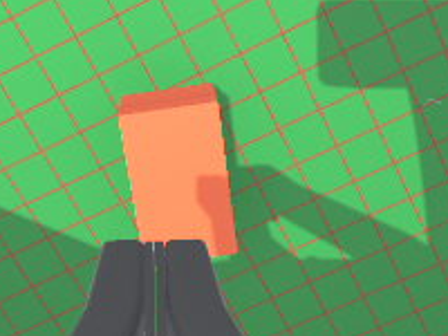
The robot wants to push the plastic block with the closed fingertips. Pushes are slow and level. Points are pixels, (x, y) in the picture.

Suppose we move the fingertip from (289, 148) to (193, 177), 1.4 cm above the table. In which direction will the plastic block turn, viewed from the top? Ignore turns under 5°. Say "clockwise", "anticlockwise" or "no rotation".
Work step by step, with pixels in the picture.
In the picture, it goes mostly left.
The center of mass is at (178, 173). Projected to the push's height, it's at (179, 179).
The push's line passes through the center of mass.
Pushing left, through the center of mass, slides it with almost no turn.
Answer: no rotation
